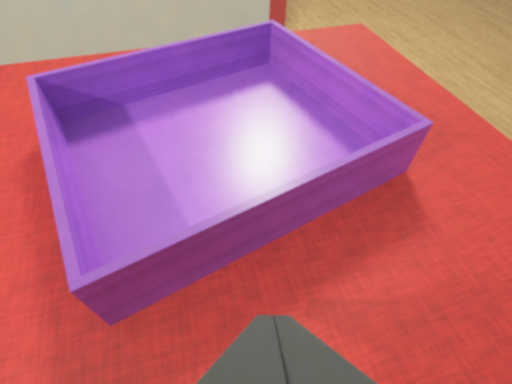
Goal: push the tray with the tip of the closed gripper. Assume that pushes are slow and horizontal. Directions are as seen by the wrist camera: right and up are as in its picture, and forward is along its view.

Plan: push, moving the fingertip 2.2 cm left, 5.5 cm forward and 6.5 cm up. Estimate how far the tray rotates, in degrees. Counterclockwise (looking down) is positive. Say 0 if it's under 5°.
0
